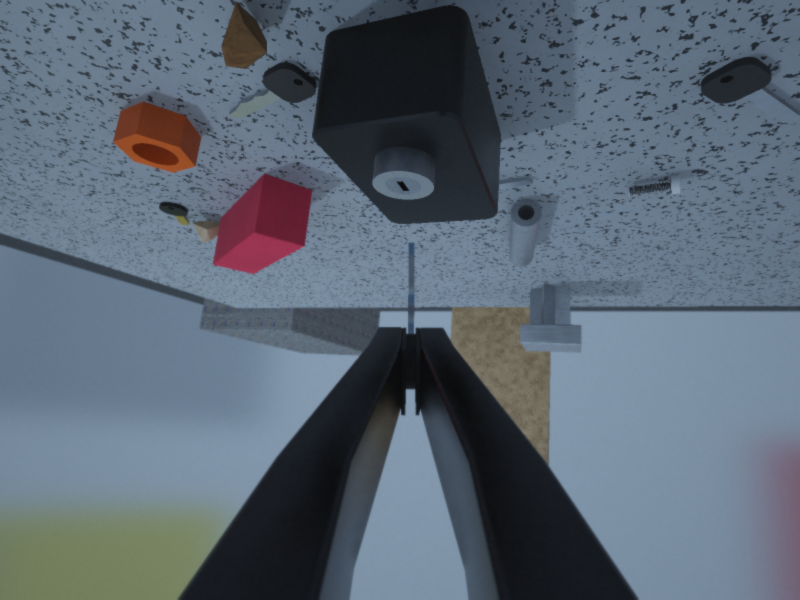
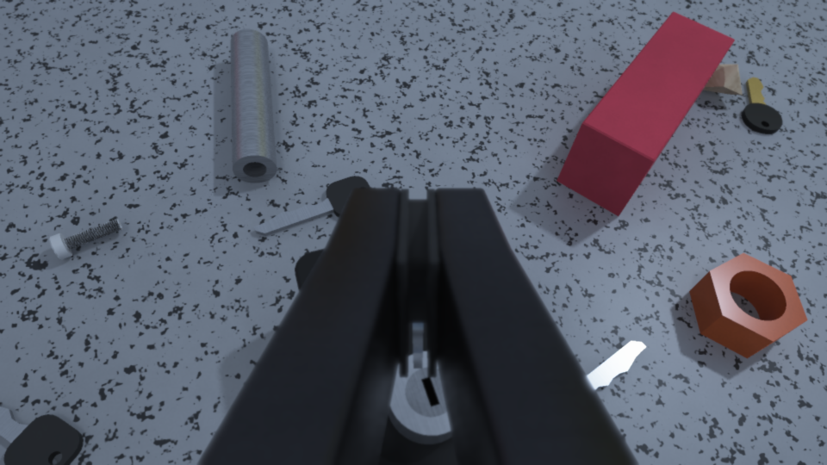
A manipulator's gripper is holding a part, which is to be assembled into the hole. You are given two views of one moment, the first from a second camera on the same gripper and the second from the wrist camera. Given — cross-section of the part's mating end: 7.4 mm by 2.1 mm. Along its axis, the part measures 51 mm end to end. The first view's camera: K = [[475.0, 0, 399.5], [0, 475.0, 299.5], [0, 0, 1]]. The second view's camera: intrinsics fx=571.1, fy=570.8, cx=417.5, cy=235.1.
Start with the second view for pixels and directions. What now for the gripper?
Swing the part's back end 5° right and 3° towards the camera, pivoting on its tip. Turn it 19° counterclockwise, as seen from its back end. Move the part 4.6 mm right and 1.8 mm away from the camera. Then slide it straight in.
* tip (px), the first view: [411, 243]
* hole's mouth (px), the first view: [403, 186]
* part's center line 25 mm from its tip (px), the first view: [411, 313]
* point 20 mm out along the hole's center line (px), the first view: [398, 237]
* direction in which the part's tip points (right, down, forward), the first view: [0.01, -0.99, 0.15]
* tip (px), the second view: [417, 363]
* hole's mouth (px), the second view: [430, 391]
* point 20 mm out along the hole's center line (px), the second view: [438, 364]
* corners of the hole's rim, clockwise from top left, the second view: [421, 379], [429, 376], [439, 404], [430, 406]
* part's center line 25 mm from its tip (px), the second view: [417, 309]
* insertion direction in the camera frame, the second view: [-0.07, 0.55, 0.83]
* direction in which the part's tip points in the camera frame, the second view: [0.00, 0.61, 0.80]
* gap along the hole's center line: 22.0 mm
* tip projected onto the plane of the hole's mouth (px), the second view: [411, 393]
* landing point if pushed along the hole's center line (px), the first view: [416, 186]
